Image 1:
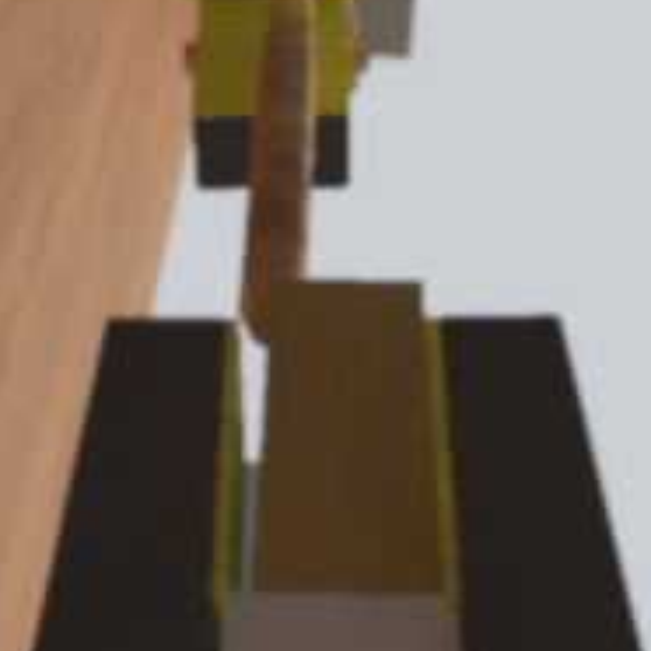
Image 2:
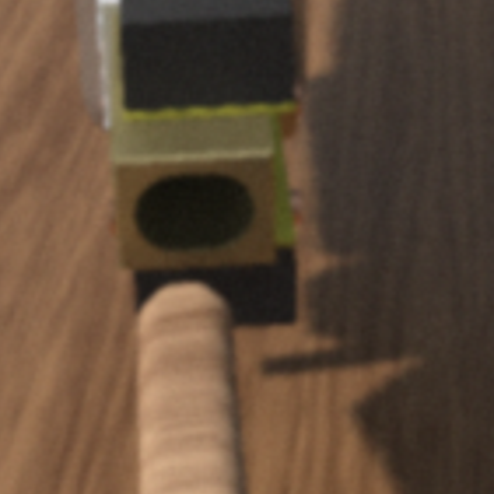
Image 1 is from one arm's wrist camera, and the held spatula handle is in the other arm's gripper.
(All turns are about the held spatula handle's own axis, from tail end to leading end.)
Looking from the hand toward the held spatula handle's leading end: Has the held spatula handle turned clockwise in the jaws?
No
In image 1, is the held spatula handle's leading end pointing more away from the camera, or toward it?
Toward
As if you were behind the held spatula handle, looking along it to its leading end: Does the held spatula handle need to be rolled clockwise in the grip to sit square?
Yes
